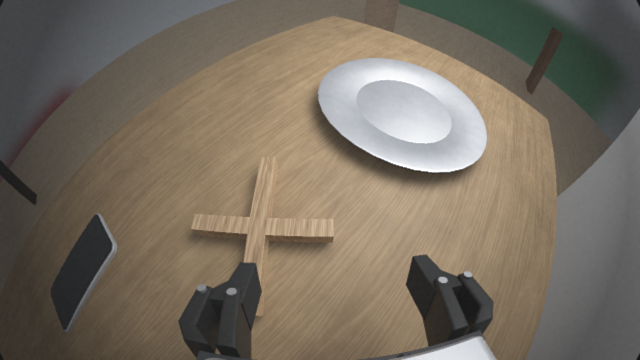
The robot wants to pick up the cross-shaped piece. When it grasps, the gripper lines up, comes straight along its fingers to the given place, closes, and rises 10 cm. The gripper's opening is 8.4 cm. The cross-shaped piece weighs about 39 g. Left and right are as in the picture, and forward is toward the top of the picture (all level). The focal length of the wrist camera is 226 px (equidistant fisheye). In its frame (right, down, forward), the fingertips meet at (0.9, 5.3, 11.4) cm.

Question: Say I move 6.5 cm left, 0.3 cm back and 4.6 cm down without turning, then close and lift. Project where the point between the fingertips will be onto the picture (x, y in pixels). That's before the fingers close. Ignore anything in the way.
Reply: (244, 287)

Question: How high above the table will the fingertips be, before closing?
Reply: 2.0 cm

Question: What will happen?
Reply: It's held firmly, and lifts cleanly.

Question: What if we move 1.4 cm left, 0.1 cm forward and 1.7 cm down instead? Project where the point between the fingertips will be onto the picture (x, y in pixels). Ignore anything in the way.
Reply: (310, 280)

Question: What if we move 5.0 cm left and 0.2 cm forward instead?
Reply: (246, 271)

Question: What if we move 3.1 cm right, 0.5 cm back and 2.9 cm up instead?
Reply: (411, 275)

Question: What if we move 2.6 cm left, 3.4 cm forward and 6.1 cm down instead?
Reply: (298, 249)
